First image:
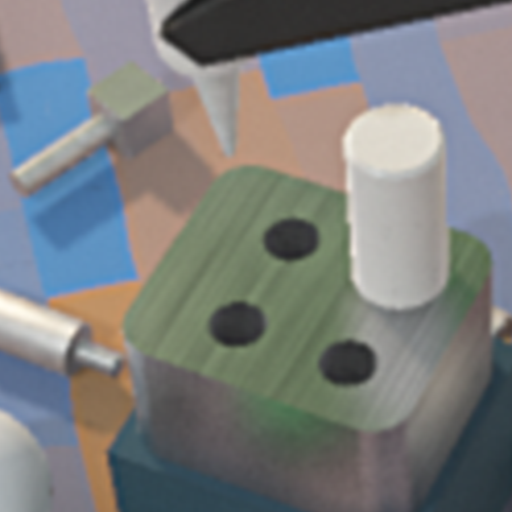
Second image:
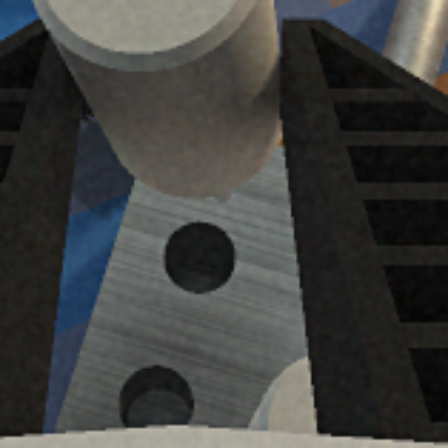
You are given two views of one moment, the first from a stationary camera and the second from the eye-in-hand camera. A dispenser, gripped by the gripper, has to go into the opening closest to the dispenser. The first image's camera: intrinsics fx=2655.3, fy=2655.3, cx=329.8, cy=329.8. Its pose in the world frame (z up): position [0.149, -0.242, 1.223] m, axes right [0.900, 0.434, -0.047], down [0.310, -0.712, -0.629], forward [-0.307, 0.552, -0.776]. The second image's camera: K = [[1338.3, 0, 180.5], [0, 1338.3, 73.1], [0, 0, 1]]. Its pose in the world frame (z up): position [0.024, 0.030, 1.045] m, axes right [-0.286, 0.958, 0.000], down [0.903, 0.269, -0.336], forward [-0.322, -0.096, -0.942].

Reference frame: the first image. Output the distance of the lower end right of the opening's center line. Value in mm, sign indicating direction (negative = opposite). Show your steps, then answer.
Lower end at x=230, y=151, opening at x=237, y=324
Gap along the axis ≈ 44.7 mm
Pushed straight in, it lands at x=248, y=316
Its miss has a component of 11.8 px right
Scale that way ≈ 5.43 px/mm
Offset = 11.8 / 5.43 = 2.2 mm
=> 2.2

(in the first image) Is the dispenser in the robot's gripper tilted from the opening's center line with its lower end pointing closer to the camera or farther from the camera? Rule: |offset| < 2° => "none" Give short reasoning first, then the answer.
Lower end at x=230, y=151
20 mm back along its center line: x=217, y=79
If it were straight, that would be at x=220, y=69
The difference has a component of 9.1 px closer to the camera
At about 4.31 px/mm, that's 9.1 / 4.31 = 2.1 mm
Its back end leans asin(2.1 / 20) = 6° that way, so its lower end points farther from the camera
=> Farther

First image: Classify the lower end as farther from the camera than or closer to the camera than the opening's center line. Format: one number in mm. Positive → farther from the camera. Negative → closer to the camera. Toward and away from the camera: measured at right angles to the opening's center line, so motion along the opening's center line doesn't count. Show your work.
Lower end at x=230, y=151, opening at x=237, y=324
Gap along the axis ≈ 44.7 mm
Pushed straight in, it lands at x=248, y=316
Its miss has a component of 6.7 px farther from the camera
Scale that way ≈ 4.18 px/mm
Offset = 6.7 / 4.18 = 1.6 mm
=> 1.6
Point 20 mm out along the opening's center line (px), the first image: x=229, y=253
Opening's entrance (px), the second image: x=199, y=257
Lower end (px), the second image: x=222, y=193
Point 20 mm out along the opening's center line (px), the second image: x=201, y=227
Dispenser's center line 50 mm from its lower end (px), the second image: x=173, y=42
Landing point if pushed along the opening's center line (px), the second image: x=213, y=268
